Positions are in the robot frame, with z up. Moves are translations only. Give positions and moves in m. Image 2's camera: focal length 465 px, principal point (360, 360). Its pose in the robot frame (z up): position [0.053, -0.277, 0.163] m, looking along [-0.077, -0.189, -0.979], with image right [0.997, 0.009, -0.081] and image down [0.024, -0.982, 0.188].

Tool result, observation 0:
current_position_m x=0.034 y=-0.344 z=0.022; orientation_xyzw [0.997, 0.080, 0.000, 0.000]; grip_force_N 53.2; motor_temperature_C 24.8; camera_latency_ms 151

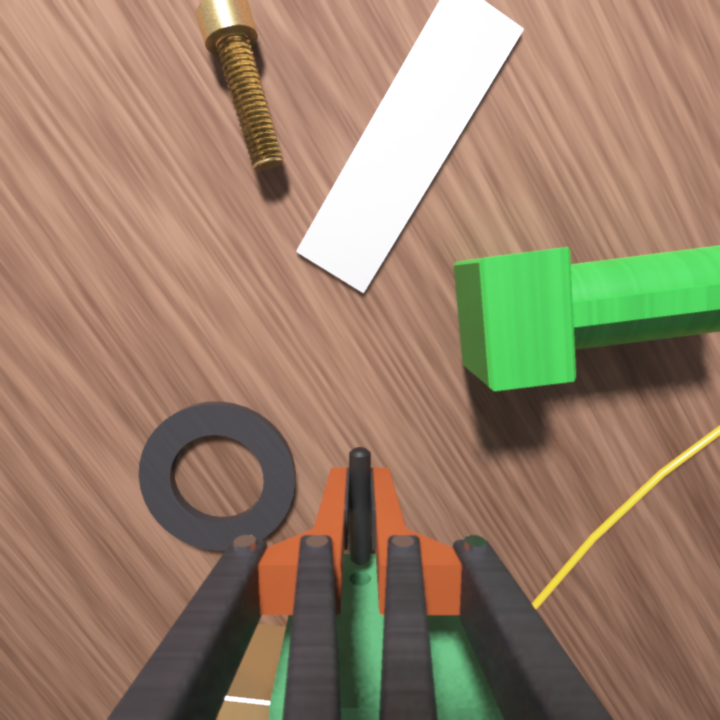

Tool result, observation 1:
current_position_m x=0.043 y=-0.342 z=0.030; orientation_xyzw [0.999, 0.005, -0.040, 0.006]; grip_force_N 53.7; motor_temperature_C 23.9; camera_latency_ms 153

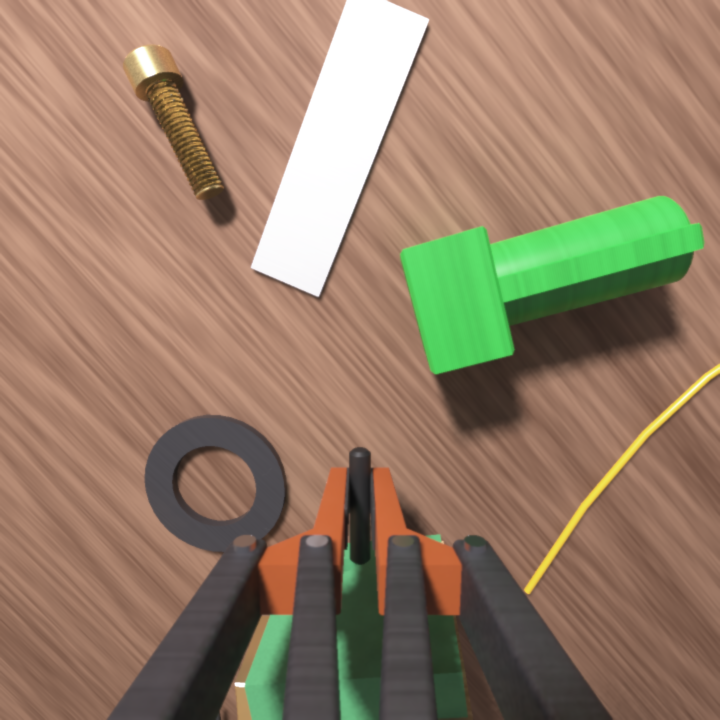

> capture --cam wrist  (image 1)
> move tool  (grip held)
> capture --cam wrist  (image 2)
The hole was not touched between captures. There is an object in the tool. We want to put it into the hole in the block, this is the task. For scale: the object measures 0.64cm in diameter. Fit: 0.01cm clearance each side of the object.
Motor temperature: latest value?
23.9 C
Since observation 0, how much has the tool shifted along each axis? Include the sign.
x=0.009 y=0.002 z=0.008
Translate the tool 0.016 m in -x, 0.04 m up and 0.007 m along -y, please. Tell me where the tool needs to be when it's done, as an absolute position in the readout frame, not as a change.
x=0.027 y=-0.349 z=0.070
